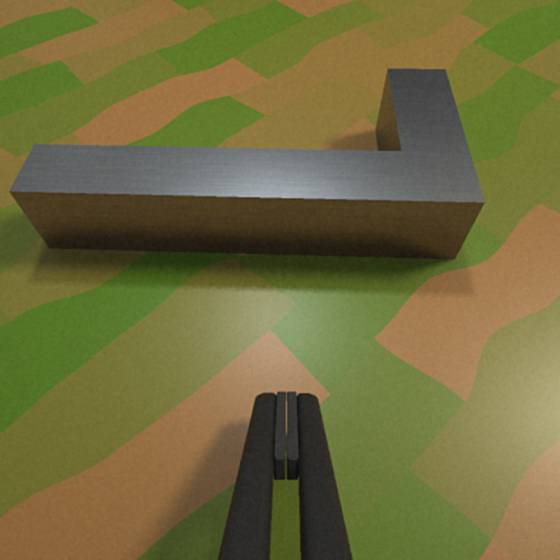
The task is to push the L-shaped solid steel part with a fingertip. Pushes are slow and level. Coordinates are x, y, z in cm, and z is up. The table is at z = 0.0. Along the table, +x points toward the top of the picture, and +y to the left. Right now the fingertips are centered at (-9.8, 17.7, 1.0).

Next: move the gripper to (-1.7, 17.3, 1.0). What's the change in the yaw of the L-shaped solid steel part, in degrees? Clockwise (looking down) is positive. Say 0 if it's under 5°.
0

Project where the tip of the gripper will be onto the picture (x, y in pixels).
(293, 179)

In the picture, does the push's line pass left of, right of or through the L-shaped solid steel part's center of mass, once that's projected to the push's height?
Through it

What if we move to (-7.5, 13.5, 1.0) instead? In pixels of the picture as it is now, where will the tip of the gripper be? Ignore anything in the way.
(430, 319)

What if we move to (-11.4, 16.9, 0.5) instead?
(318, 469)

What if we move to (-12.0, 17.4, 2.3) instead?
(301, 483)
